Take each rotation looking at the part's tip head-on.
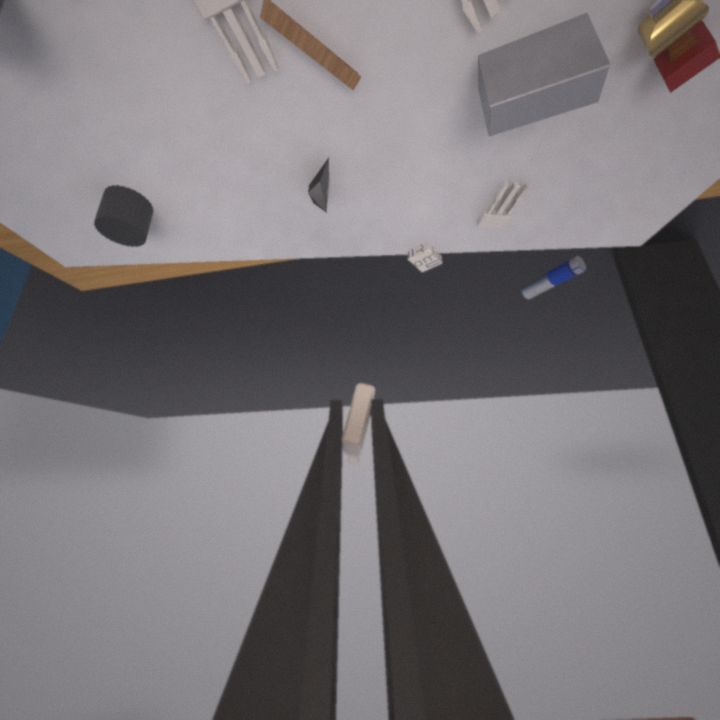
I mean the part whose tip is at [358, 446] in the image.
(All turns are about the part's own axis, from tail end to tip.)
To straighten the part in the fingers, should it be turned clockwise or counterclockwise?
Clockwise
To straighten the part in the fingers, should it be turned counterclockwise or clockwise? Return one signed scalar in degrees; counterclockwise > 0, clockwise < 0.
-15.2
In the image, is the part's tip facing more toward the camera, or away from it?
Away
